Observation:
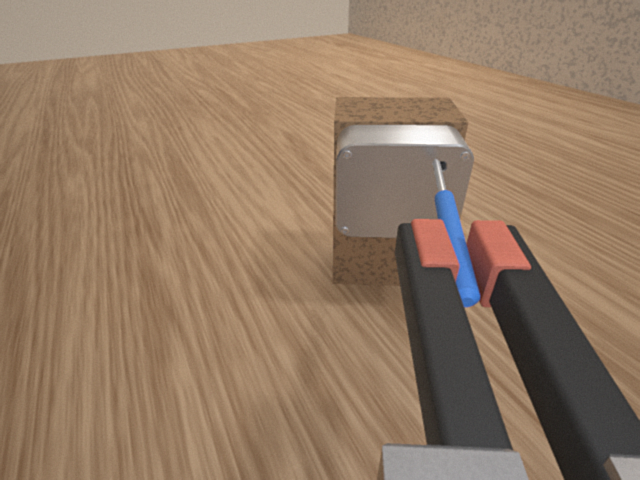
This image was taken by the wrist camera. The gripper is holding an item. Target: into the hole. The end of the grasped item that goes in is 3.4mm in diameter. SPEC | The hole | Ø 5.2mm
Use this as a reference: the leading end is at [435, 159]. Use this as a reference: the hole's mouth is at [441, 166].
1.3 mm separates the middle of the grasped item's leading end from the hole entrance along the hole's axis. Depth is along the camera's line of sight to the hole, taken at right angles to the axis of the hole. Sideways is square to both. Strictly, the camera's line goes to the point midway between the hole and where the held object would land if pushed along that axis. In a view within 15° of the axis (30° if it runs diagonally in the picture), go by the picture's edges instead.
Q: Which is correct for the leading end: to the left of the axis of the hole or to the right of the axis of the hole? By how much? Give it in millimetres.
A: Left, 1.2 mm
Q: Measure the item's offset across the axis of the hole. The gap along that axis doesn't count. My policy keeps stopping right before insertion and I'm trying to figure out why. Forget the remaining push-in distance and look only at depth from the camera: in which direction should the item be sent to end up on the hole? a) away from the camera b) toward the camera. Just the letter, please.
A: a
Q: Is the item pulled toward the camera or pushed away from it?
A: pulled
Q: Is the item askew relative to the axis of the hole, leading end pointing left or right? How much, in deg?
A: Right, 5°
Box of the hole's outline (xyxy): [436, 161, 446, 171]
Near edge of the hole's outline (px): [439, 162]
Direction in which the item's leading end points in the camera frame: [0.15, -0.58, 0.80]
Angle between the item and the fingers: 5°
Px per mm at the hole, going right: 2.1
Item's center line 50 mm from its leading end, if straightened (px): [459, 211]
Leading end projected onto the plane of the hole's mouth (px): [434, 157]
